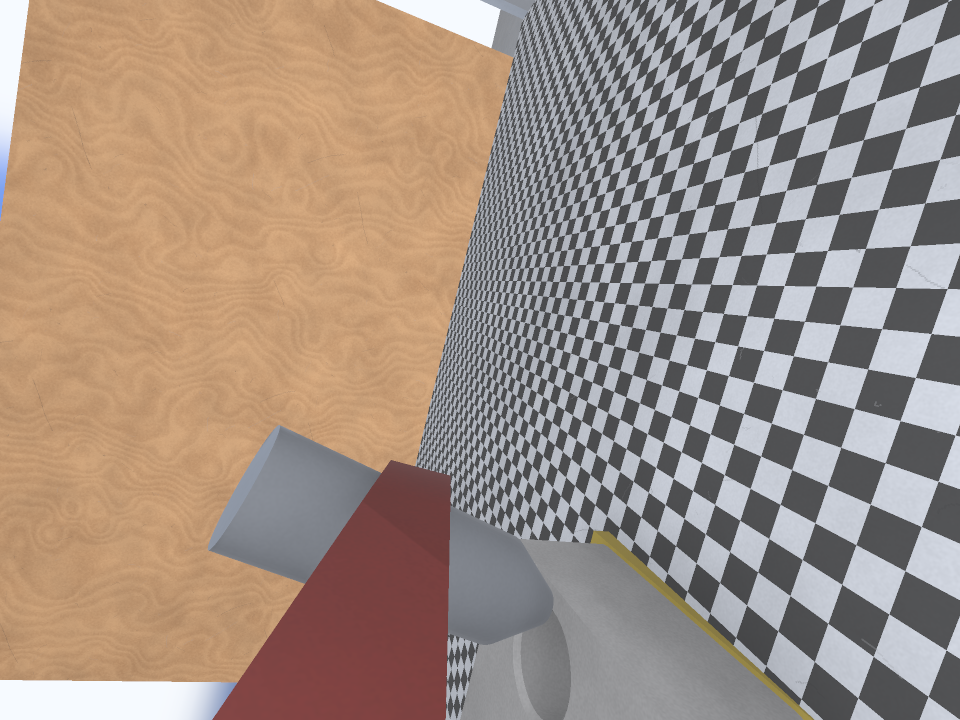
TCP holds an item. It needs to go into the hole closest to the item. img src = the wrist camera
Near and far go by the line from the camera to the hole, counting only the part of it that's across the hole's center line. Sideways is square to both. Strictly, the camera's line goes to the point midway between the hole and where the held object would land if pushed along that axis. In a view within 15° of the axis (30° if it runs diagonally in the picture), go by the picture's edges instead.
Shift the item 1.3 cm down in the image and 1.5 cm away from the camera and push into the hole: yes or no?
No. Swing the item's tail end 14.5 degrees down in the image and 12.3 degrees away from the camera, pivoting on its tip. Then make that move, and guide it straight in.
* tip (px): (540, 604)
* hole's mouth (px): (538, 661)
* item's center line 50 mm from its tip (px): (377, 538)
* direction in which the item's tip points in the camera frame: [0.79, 0.49, 0.37]
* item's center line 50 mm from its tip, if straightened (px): (350, 603)
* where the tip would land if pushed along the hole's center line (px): (562, 604)
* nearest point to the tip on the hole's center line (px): (516, 662)
